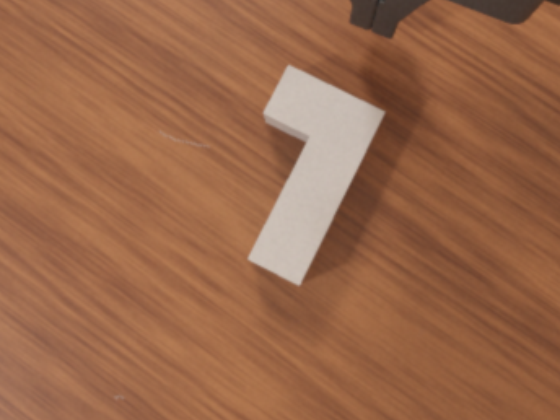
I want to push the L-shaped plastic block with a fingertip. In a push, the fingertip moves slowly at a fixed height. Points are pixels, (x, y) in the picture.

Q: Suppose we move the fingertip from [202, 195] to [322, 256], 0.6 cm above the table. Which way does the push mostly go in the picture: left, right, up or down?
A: right

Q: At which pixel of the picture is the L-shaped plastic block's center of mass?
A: [313, 168]

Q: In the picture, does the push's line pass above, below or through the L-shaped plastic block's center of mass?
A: Below it

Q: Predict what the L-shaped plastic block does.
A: It slides, and turns counterclockwise by about 40° (seen from above).
